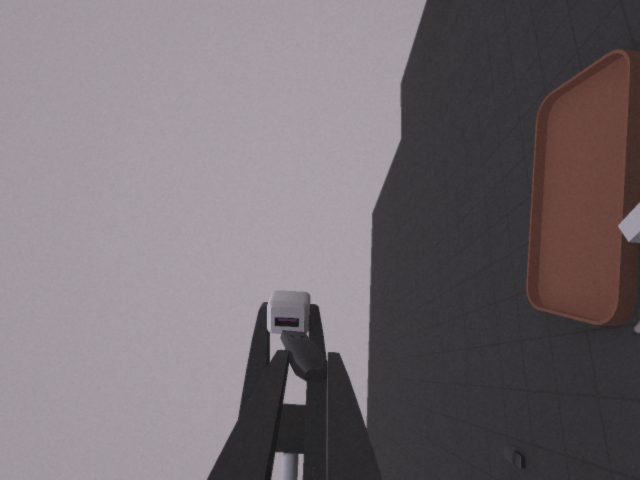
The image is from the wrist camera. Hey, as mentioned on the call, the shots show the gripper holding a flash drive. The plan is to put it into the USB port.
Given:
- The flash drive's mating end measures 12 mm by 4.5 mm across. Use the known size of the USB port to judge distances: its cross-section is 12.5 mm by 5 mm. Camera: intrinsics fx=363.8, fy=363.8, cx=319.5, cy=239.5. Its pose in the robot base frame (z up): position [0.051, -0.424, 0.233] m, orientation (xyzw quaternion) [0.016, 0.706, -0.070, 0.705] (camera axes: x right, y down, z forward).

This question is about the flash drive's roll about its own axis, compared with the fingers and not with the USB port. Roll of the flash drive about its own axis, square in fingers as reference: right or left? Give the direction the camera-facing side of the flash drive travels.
Right

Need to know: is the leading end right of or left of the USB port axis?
Right

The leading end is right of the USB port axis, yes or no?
Yes

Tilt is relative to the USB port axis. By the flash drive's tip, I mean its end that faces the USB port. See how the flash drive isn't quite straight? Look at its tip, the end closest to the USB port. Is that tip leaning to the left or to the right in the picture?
Left

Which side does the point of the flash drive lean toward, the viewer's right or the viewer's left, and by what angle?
The viewer's left, 21°

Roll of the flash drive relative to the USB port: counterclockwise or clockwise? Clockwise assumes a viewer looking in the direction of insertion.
Clockwise

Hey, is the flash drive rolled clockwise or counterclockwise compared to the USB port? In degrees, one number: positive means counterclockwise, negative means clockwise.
-14

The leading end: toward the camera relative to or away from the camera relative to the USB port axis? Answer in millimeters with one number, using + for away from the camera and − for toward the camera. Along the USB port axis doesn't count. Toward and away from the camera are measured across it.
-1

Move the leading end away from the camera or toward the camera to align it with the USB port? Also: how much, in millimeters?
1 mm away

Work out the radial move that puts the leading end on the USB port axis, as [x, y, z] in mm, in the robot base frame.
[0.1, 0.4, 4.3]

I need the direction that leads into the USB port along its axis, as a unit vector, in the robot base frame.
[0.93, -0.37, 0.00]

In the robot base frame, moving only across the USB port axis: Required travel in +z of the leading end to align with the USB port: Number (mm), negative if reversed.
4

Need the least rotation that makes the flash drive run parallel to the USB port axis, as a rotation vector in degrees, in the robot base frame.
[8, 20, 0]
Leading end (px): [292, 334]
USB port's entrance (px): [286, 322]
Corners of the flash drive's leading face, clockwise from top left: [282, 329], [305, 331], [302, 340], [279, 338]
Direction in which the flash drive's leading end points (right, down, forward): [-0.35, -0.26, 0.90]
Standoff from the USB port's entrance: 13 mm
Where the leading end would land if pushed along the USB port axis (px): [295, 322]
